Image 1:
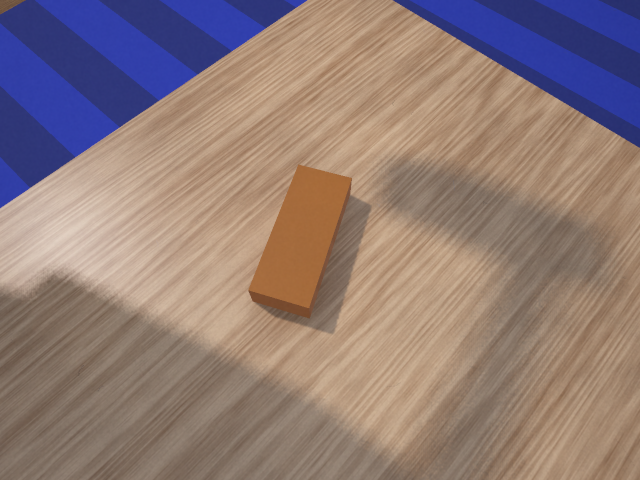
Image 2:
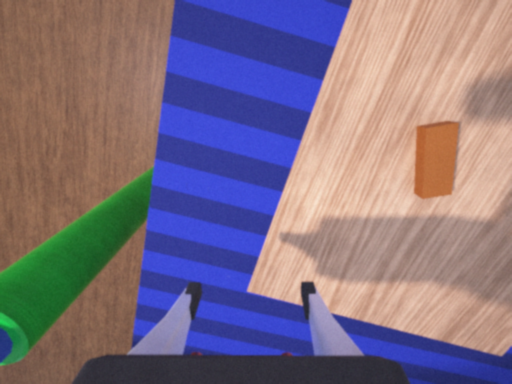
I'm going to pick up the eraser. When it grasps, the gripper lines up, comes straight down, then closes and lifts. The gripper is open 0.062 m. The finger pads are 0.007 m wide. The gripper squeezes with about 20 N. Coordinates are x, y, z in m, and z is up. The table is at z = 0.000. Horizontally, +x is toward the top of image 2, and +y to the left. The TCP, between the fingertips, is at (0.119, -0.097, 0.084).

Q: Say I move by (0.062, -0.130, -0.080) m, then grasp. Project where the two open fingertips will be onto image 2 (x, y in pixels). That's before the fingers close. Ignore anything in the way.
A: (375, 160) and (453, 159)

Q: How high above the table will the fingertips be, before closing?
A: 0.004 m

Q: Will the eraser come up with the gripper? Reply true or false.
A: true

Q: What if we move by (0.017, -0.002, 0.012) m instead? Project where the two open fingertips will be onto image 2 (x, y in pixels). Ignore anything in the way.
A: (198, 277) and (308, 277)

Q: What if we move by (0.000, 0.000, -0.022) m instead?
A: (208, 265) and (296, 265)

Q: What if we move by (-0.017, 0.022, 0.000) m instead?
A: (170, 307) and (265, 307)

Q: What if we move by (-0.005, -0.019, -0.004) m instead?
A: (232, 290) and (328, 290)

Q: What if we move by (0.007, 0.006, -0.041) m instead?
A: (205, 243) and (286, 242)

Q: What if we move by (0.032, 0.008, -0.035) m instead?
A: (198, 217) and (285, 216)

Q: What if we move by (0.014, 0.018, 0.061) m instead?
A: (120, 368) and (277, 369)

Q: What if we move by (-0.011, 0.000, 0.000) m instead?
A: (203, 300) and (299, 300)
